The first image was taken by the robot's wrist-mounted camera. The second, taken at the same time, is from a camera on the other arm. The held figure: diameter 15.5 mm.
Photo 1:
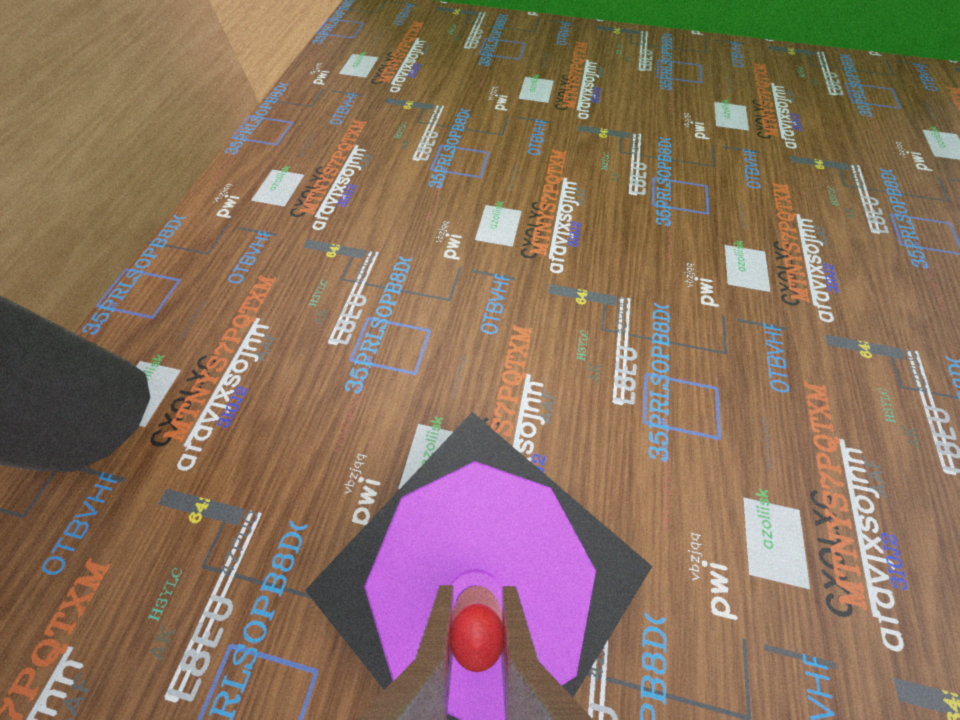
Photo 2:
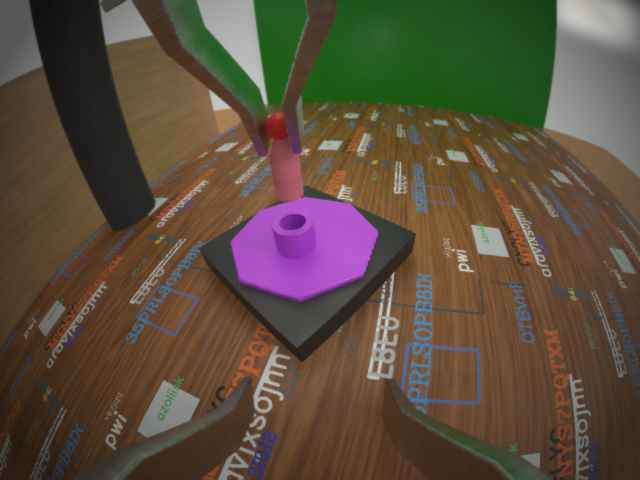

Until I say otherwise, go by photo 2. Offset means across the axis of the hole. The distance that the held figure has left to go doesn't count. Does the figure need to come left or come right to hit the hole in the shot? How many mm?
Left, 1.3 mm
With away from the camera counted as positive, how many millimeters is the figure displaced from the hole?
1.4 mm
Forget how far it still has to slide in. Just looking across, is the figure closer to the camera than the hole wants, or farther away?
farther away
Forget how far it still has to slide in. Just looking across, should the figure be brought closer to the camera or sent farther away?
closer
